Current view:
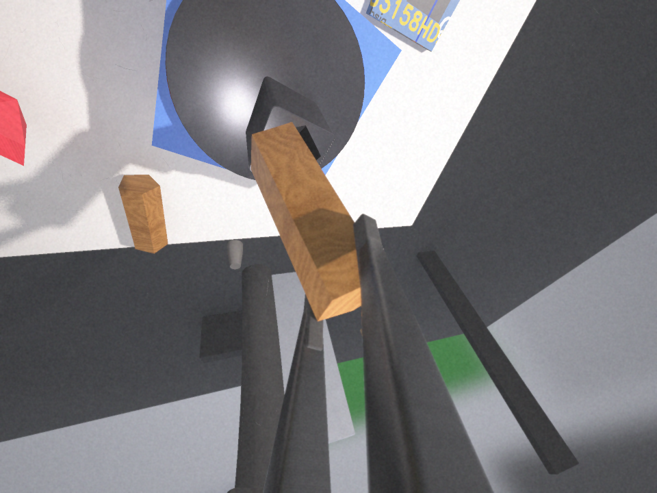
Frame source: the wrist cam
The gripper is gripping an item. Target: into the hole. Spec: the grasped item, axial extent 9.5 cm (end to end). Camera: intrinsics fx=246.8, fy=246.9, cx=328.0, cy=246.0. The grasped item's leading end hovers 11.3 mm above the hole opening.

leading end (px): x=277, y=151
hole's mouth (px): x=291, y=153
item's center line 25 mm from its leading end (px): x=293, y=181
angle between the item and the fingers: 32°
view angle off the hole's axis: 30°
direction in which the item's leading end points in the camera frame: [-0.43, -0.80, 0.43]
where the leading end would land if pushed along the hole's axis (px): x=275, y=142
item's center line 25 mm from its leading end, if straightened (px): x=284, y=176

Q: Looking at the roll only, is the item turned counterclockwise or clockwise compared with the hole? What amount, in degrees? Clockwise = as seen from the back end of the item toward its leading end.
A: 0°

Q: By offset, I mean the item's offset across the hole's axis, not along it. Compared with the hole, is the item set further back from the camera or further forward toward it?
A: Further forward

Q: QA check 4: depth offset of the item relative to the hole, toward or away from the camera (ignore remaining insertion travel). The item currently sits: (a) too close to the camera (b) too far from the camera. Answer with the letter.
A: a

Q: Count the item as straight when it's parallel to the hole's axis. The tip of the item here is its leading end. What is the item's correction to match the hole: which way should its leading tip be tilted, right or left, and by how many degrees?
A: Right, 10 degrees

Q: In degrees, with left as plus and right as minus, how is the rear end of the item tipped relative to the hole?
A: -10°

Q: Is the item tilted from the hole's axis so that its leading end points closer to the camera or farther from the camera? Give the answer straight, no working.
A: closer

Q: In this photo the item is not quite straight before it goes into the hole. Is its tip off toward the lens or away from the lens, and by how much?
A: Toward the lens, 12°
